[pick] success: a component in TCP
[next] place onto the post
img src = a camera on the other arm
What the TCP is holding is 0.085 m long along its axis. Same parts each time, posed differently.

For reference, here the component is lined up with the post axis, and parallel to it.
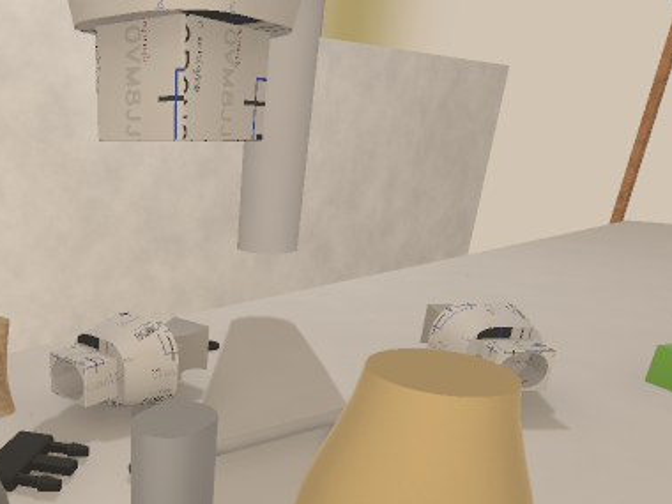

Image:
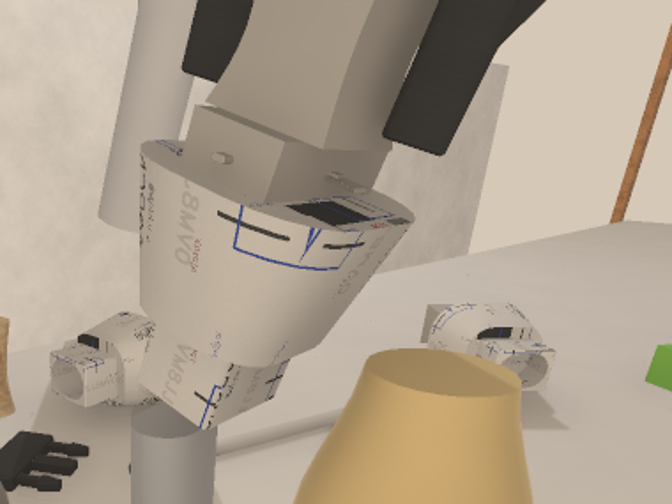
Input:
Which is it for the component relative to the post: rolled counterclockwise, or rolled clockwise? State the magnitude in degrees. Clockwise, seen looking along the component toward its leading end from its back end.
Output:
clockwise, 2 deg
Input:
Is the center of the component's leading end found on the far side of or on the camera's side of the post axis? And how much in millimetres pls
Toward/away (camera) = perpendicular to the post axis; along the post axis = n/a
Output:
camera's side, 2 mm
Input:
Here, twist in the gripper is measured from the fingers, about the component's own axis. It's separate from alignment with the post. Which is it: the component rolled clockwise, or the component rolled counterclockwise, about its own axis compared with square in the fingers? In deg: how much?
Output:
clockwise, 19 deg
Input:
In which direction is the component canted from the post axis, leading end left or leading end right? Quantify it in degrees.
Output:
left, 14 deg
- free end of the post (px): (174, 418)
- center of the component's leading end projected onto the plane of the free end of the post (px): (205, 422)

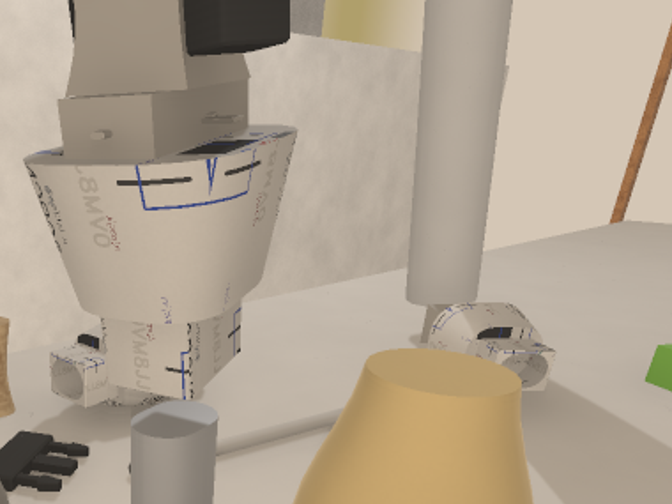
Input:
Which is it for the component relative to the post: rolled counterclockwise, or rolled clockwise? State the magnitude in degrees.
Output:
counterclockwise, 10 deg
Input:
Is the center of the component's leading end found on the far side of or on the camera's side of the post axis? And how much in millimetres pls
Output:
0 mm
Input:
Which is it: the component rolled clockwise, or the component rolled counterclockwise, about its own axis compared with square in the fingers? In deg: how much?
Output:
counterclockwise, 29 deg
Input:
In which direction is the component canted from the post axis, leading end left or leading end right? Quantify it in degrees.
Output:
right, 4 deg
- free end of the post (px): (174, 418)
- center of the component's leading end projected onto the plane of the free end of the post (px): (175, 418)

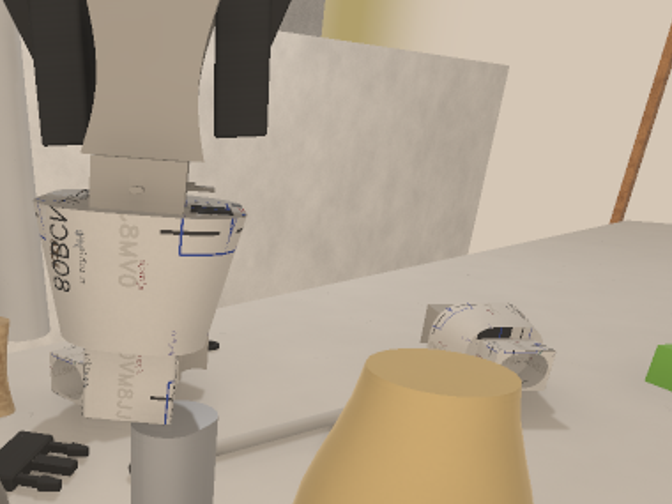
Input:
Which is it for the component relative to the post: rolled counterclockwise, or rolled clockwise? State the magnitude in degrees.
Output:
counterclockwise, 36 deg
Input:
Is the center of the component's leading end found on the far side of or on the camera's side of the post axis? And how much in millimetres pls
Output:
far side, 10 mm
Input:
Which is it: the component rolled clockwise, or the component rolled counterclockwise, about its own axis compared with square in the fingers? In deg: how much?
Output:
counterclockwise, 4 deg
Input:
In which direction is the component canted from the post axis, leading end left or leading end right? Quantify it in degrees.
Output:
left, 4 deg
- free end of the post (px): (174, 418)
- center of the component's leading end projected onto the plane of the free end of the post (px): (131, 402)

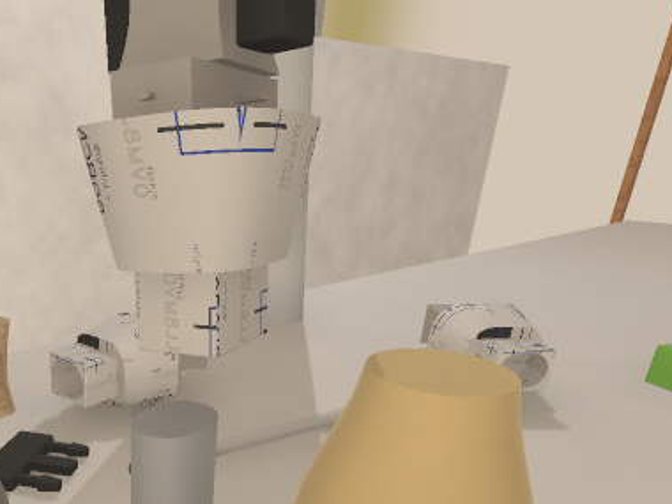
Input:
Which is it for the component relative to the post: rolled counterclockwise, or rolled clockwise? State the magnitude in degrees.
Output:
counterclockwise, 7 deg
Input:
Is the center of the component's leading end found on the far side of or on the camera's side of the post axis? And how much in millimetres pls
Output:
far side, 10 mm
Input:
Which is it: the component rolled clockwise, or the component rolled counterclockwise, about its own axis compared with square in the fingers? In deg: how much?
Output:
counterclockwise, 7 deg
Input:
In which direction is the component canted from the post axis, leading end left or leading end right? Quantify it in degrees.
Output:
right, 3 deg
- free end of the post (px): (174, 418)
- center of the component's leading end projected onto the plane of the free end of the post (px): (201, 402)

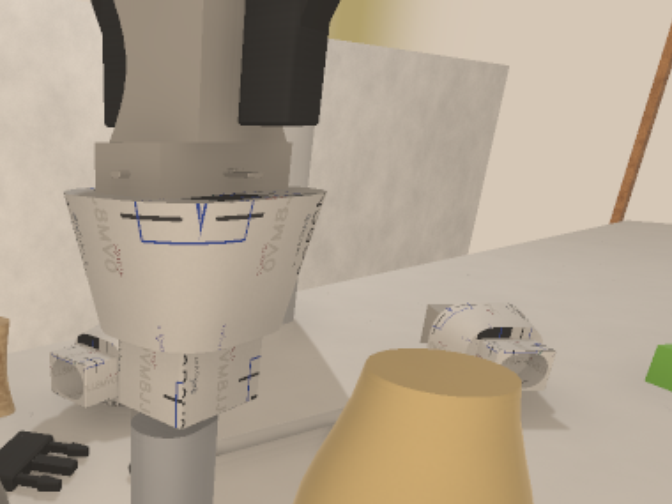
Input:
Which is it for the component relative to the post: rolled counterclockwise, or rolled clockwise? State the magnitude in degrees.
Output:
clockwise, 6 deg
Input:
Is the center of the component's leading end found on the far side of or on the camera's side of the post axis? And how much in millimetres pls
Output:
far side, 3 mm
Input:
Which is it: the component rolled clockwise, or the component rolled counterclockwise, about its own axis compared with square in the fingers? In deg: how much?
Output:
clockwise, 6 deg
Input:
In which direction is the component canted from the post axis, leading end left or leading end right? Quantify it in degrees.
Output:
0 deg
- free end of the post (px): (174, 418)
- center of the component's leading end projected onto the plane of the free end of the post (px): (188, 413)

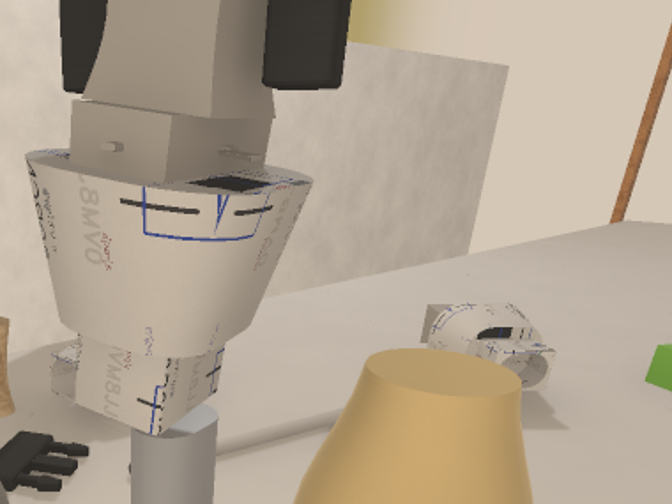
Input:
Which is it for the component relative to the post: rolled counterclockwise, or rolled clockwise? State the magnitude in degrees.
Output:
counterclockwise, 9 deg
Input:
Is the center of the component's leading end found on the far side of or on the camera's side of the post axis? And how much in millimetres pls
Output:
camera's side, 9 mm
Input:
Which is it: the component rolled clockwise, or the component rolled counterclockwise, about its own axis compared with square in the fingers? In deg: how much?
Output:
clockwise, 7 deg
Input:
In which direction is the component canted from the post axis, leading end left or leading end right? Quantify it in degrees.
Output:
left, 6 deg
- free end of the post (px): (174, 418)
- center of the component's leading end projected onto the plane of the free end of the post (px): (148, 434)

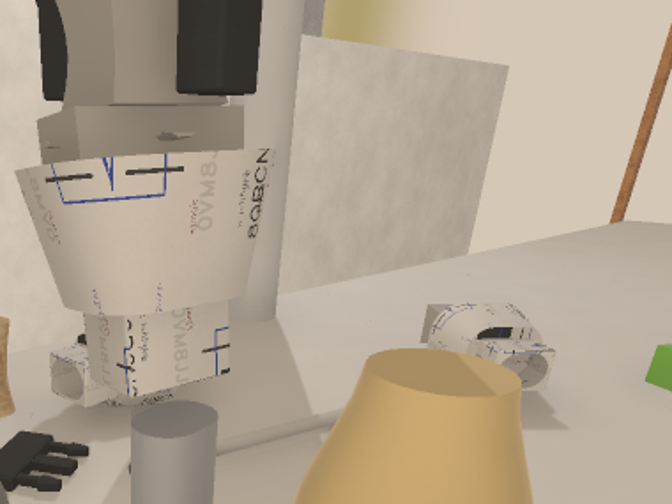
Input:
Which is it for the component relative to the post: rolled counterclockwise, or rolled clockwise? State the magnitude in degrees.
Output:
clockwise, 18 deg
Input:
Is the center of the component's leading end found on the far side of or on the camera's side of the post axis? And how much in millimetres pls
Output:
far side, 4 mm
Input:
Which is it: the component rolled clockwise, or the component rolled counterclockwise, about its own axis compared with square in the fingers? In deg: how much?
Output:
clockwise, 18 deg
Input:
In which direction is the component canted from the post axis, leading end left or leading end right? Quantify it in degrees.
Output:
right, 5 deg
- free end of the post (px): (174, 418)
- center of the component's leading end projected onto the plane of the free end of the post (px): (159, 410)
